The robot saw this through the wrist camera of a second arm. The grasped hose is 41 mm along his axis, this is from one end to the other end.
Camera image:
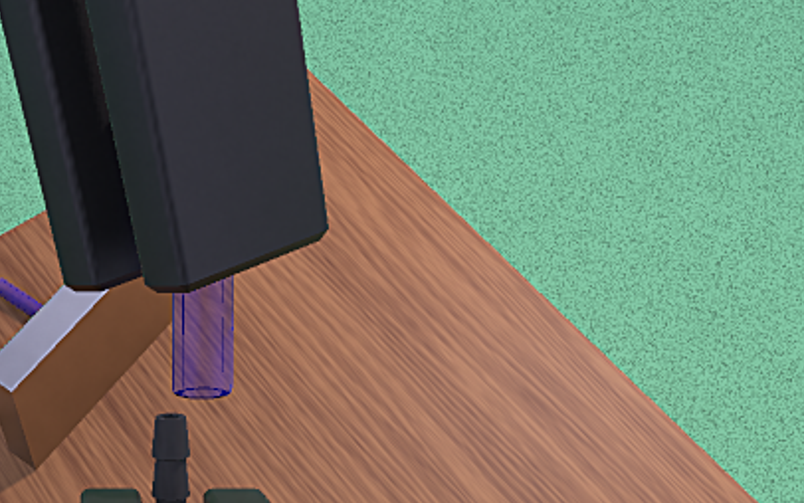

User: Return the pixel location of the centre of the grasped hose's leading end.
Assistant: [202, 393]
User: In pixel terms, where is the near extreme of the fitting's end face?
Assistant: [170, 420]
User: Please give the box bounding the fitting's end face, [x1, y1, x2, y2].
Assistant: [155, 413, 186, 420]
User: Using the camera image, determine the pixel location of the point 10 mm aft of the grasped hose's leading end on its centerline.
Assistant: [202, 313]
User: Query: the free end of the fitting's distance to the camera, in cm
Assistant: 11.6 cm
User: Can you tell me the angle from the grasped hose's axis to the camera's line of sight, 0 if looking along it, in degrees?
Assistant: 78 degrees
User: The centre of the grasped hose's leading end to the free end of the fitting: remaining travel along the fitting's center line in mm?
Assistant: 0 mm
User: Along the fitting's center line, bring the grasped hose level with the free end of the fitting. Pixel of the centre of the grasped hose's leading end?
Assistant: [202, 394]
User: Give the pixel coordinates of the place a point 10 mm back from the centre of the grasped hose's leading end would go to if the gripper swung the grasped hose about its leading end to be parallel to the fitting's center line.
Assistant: [203, 313]
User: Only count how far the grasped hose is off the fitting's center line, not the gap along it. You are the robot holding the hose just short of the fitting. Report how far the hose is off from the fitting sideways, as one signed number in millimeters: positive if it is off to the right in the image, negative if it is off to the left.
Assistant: +4 mm
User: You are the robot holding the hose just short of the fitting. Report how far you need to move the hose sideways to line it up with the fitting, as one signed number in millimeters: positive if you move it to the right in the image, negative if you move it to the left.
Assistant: -4 mm
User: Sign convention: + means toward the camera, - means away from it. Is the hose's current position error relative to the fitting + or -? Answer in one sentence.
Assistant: The error is -.
